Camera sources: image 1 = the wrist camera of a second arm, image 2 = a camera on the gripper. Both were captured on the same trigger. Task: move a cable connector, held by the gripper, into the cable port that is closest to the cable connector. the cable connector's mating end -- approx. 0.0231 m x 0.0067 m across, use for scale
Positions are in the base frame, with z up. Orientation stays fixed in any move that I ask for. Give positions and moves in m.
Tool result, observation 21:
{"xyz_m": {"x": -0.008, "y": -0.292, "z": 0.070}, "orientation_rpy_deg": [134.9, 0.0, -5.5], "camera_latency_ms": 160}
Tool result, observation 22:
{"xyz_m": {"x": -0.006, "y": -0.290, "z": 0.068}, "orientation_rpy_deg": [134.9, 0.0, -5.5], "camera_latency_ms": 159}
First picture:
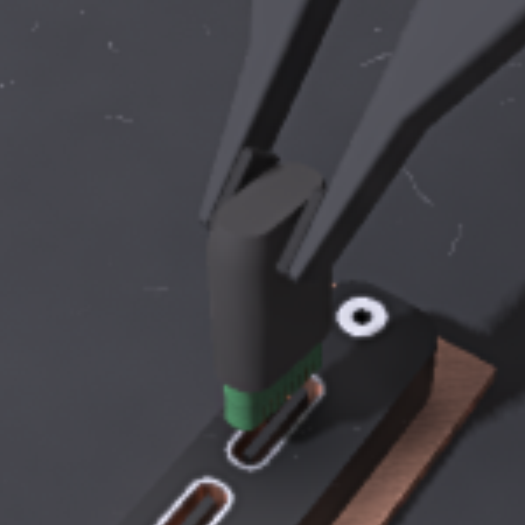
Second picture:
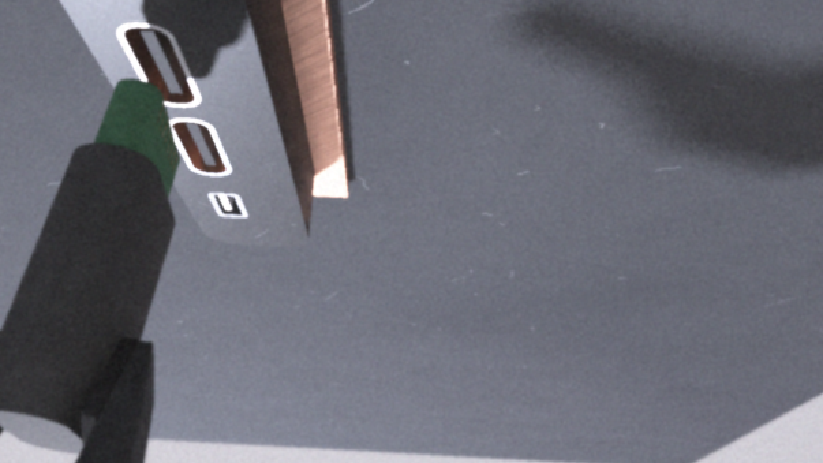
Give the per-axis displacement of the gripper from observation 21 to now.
{"x": 0.002, "y": 0.002, "z": -0.002}
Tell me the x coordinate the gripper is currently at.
-0.006 m
